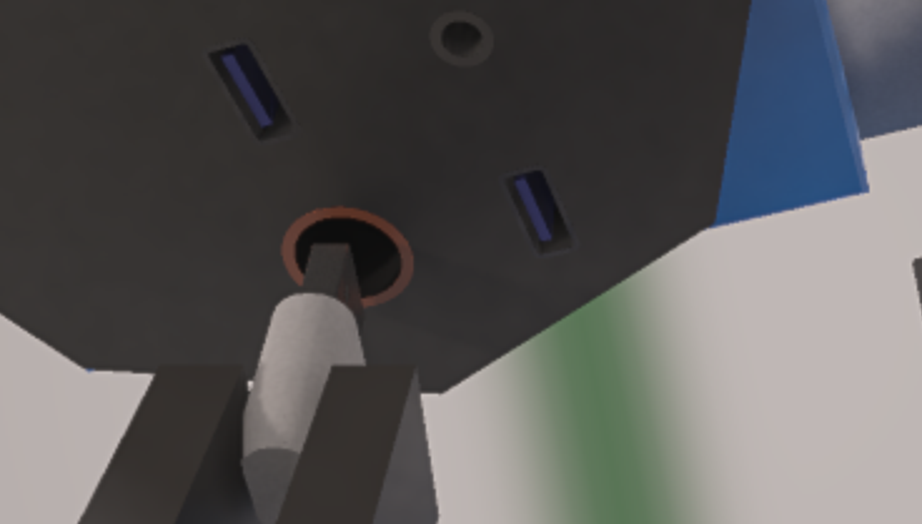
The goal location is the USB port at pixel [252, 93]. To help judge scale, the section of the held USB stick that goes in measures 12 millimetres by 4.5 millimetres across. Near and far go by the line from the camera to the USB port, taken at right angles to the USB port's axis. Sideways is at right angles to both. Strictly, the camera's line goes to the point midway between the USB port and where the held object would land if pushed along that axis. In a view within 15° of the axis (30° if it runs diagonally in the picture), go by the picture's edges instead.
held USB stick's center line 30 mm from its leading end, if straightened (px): [292, 461]
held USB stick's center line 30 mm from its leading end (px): [294, 462]
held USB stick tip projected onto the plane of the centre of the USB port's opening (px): [343, 265]
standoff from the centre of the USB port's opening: 3.0 mm
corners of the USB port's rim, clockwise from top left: [206, 53], [246, 42], [297, 131], [258, 141]

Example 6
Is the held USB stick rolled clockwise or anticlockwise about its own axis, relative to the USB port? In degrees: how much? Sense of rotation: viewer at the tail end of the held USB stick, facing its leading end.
clockwise, 15.3°

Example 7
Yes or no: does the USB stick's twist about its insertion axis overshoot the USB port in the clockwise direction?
Yes

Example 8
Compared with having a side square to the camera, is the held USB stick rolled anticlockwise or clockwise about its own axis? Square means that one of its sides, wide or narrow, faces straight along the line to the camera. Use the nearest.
anticlockwise
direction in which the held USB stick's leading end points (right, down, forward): [-0.03, -0.66, 0.75]

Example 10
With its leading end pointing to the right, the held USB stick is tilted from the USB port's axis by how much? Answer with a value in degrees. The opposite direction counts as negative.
-0.3
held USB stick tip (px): [339, 280]

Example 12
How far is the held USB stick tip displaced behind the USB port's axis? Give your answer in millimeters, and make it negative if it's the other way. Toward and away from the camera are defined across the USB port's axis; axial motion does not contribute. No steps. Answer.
20.8

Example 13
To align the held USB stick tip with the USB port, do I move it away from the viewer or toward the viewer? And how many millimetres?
toward, 20.8 mm
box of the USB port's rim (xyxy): [206, 42, 297, 141]

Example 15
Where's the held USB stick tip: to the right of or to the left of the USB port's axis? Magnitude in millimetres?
right, 15.8 mm
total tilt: 0.3°
